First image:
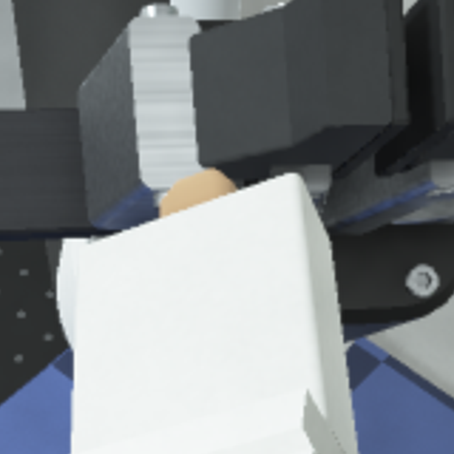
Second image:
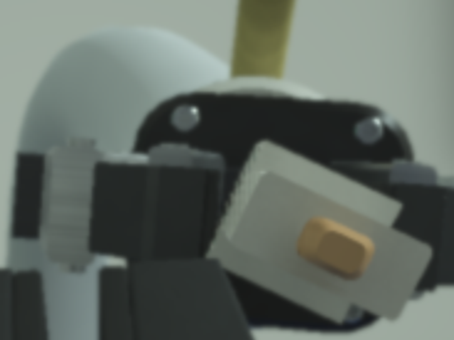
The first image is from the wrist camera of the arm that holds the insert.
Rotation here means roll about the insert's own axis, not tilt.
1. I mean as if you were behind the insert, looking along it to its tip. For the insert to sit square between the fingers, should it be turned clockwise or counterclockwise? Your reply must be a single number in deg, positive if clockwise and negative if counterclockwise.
21.1
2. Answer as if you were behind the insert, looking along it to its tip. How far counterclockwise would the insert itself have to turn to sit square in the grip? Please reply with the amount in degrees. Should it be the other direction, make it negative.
-21.1
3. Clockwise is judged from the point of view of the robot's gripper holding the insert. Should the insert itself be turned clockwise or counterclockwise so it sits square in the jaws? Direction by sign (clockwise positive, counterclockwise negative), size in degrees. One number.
21.1
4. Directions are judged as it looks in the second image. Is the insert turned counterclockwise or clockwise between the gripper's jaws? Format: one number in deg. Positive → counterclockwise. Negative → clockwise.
-21.1
